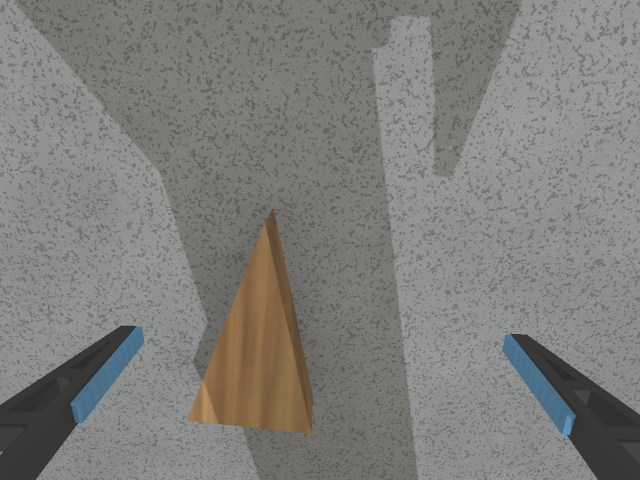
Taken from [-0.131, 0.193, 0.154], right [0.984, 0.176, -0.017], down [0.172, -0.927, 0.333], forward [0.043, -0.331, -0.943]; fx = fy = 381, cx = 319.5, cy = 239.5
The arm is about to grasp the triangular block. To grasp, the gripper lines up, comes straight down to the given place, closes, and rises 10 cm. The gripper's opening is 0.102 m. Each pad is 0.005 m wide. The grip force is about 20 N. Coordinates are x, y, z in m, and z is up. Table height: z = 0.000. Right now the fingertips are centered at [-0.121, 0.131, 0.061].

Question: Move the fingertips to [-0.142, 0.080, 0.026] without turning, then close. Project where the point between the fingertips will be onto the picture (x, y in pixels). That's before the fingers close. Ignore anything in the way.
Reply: [251, 383]

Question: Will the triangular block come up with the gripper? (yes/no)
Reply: no

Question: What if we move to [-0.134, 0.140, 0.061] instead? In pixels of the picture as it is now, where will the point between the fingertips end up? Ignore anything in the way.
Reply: [280, 304]

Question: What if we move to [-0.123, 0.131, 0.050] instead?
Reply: [314, 316]

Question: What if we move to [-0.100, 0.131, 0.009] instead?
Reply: [371, 273]
